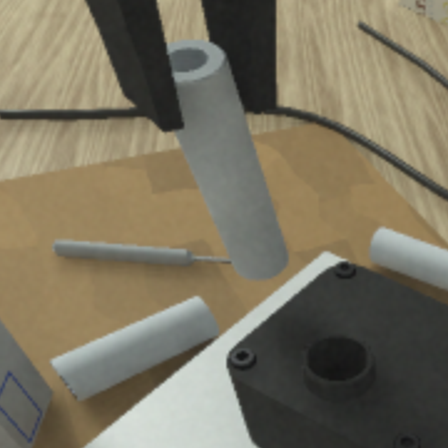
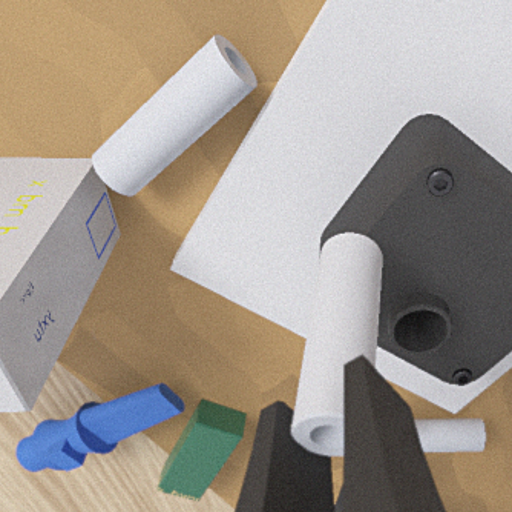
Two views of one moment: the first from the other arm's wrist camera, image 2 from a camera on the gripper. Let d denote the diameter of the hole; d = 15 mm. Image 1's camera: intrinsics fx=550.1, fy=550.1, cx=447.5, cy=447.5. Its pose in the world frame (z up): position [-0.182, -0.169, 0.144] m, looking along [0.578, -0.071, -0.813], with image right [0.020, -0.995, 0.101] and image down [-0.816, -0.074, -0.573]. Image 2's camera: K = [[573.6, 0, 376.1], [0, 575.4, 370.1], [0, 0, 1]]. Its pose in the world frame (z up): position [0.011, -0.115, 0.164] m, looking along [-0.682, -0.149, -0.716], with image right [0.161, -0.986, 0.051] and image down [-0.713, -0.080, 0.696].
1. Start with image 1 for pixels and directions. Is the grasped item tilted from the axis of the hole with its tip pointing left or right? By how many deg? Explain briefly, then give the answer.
Tip at (261, 259)
30 mm back along its center line: (220, 151)
If it were straight, that would be at (236, 140)
The difference has a component of 17.2 px left
At about 4.97 px/mm, that's 17.2 / 4.97 = 3.5 mm
Its rear end leans asin(3.5 / 30) = 7° that way, so its tip points right
Final answer: 7 degrees right

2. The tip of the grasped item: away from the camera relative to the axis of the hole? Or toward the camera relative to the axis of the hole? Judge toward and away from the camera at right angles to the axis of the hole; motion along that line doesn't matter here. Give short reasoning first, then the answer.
Image 1: tip at (261, 259), hole at (337, 358)
Image 2: tip at (351, 257), hole at (420, 331)
Let g be the gap along the axis, d the offset away from image 1's camera, and s the offset to the right in image 1
s ≈ -14.9 mm
In image 1 it looks 26.0 mm out along the axis: 0.7 g + 0.71 d + 0.05 s = 26.0
In image 2 it looks -19.2 mm out along the axis: 0.66 g - 0.75 d + 0.05 s = -19.2
Solving: g = 7.0 mm, d = 30.8 mm
Final answer: Away

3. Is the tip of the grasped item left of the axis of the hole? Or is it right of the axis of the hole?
Left

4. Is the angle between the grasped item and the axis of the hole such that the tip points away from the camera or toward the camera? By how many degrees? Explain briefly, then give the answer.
Tip at (261, 259)
30 mm back along its center line: (220, 151)
If it were straight, that would be at (236, 140)
The difference has a component of 8.7 px toward the camera
At about 2.42 px/mm, that's 8.7 / 2.42 = 3.6 mm
Its rear end leans asin(3.6 / 30) = 7° that way, so its tip points away from the camera
Final answer: 7 degrees away
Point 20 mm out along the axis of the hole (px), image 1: (332, 292)
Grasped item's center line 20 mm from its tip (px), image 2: (344, 322)
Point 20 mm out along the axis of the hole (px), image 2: (429, 383)
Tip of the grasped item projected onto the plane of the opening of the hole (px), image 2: (351, 241)
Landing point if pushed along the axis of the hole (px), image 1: (265, 282)
